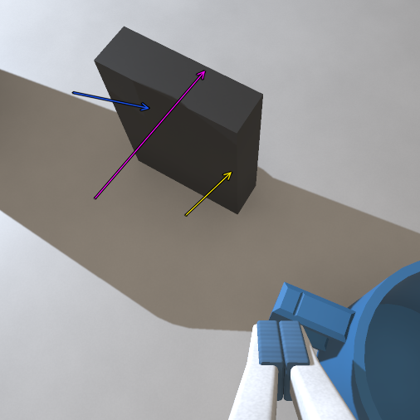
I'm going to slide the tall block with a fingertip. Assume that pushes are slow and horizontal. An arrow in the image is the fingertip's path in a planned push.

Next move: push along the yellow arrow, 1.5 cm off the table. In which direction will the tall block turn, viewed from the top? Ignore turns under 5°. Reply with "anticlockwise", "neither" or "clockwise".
anticlockwise
